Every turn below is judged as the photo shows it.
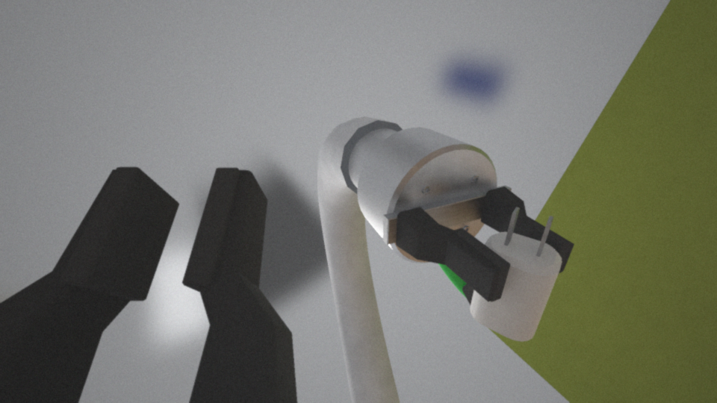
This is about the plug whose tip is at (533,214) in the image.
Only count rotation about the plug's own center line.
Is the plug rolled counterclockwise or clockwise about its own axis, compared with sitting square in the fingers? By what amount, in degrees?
counterclockwise, 29°
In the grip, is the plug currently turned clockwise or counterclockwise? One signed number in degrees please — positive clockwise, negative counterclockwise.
-29
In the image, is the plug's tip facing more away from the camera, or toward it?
toward
